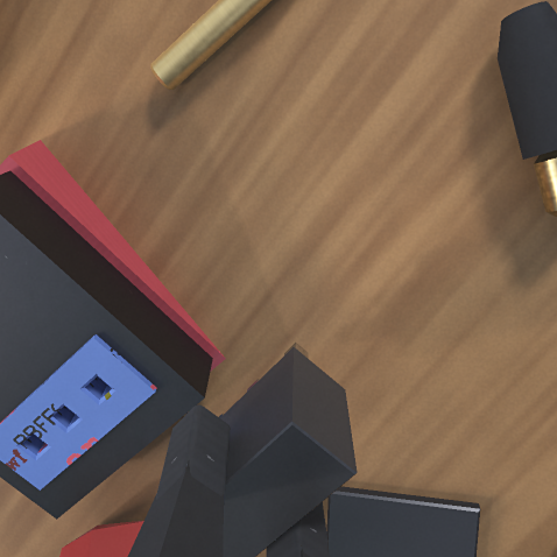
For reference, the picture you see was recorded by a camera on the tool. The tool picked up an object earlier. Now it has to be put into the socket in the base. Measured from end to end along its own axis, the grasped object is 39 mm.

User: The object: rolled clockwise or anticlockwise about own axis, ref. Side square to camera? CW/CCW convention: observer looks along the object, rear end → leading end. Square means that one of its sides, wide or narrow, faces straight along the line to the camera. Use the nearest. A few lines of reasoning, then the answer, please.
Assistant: Across its leading end, its midline runs from (252, 383) to (265, 393)
Square to the camera, that would run from (250, 387) to (267, 389)
So it's rolled about 35° clockwise
Final answer: Clockwise

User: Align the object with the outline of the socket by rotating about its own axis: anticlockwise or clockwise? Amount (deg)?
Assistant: 6 degrees clockwise

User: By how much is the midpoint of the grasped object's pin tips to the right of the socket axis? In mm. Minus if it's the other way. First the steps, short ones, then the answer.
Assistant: Leading end at (259, 388), socket at (65, 418)
Gap along the axis ≈ 7.2 mm
Pushed straight in, it lands at (259, 372)
Its miss has a component of 169.4 px to the right
Scale that way ≈ 4.28 px/mm
Offset = 169.4 / 4.28 = 39.6 mm
Final answer: 39.6

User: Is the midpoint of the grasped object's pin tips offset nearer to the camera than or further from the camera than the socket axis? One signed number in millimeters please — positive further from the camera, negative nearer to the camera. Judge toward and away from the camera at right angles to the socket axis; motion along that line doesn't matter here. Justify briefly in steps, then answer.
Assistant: Leading end at (259, 388), socket at (65, 418)
Gap along the axis ≈ 7.2 mm
Pushed straight in, it lands at (259, 372)
Its miss has a component of 102.3 px nearer to the camera
Scale that way ≈ 3.62 px/mm
Offset = 102.3 / 3.62 = 28.3 mm
Final answer: -28.3

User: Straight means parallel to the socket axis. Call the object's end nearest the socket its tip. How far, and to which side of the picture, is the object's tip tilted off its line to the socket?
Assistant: 2° to the right

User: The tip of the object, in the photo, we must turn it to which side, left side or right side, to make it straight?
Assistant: left

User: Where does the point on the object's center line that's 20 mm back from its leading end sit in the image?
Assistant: (251, 444)

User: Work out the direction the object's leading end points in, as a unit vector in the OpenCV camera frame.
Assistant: [0.06, -0.36, 0.93]

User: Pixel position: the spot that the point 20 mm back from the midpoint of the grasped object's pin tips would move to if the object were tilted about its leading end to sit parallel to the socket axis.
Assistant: (256, 445)
